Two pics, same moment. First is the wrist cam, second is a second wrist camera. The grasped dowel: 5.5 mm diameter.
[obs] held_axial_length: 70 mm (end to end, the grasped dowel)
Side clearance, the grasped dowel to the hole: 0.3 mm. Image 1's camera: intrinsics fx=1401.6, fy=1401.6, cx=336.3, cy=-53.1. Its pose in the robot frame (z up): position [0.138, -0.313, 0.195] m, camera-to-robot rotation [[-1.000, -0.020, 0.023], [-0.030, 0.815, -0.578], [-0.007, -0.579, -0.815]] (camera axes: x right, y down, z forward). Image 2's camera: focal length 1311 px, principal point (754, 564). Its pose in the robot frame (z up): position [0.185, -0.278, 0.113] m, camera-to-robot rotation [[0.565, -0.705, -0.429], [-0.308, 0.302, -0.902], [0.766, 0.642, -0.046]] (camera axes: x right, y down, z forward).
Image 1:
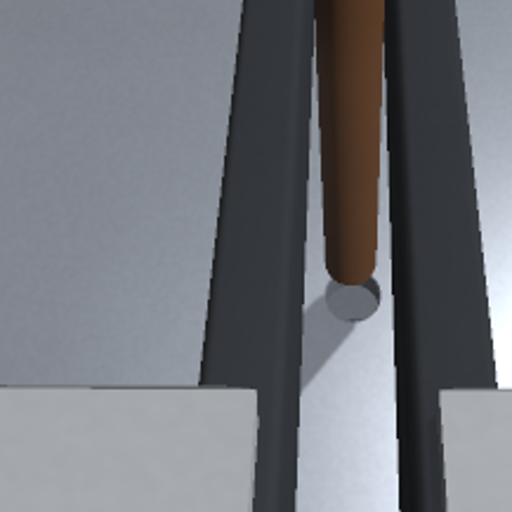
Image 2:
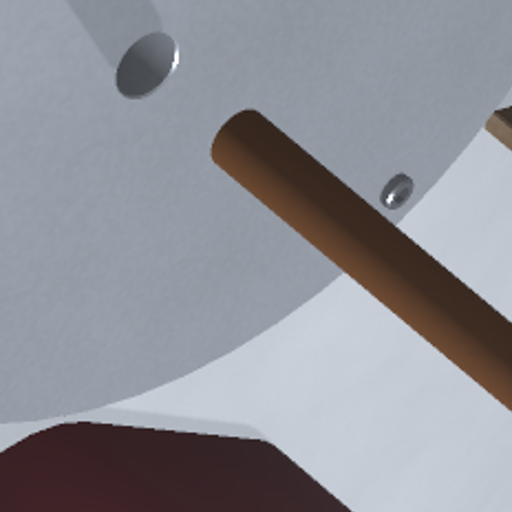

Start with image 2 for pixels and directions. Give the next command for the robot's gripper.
It's lined up and straight, so guide it straight in.
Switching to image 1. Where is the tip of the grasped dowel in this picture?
(350, 261)
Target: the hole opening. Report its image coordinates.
(352, 295)
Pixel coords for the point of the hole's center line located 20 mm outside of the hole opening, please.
(353, 220)
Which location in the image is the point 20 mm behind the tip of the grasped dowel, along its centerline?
(350, 178)
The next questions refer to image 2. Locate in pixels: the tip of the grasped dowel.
(237, 138)
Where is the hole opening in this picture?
(147, 66)
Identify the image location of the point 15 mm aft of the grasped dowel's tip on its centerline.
(375, 253)
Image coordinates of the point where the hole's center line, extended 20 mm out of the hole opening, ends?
(331, 219)
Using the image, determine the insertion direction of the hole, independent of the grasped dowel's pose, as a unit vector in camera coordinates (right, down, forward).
[-0.77, -0.64, 0.05]
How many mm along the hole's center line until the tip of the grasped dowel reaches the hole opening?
10 mm
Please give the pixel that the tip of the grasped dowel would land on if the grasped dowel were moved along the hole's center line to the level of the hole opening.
(148, 63)
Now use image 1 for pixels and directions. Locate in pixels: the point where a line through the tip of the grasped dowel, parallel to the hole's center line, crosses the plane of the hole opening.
(350, 295)
